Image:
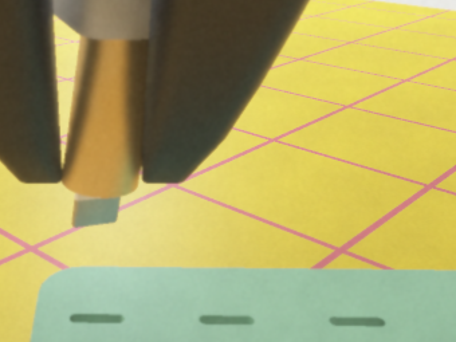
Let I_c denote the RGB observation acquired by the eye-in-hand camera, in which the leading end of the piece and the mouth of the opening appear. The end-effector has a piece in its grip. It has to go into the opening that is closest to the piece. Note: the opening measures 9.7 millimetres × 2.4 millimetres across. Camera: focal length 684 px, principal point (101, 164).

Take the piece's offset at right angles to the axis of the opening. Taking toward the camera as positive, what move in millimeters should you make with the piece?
6.3 mm
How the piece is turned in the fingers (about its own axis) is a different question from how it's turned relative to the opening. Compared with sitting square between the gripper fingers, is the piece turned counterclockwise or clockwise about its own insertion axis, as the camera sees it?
Counterclockwise
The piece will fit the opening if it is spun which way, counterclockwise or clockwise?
clockwise
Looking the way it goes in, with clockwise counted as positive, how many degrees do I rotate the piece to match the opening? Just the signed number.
+25
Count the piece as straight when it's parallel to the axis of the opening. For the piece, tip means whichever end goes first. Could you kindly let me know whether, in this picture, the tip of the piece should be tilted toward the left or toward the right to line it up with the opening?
The tip should be tilted toward the right.
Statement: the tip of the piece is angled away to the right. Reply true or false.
false
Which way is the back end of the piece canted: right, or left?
It's canted right.
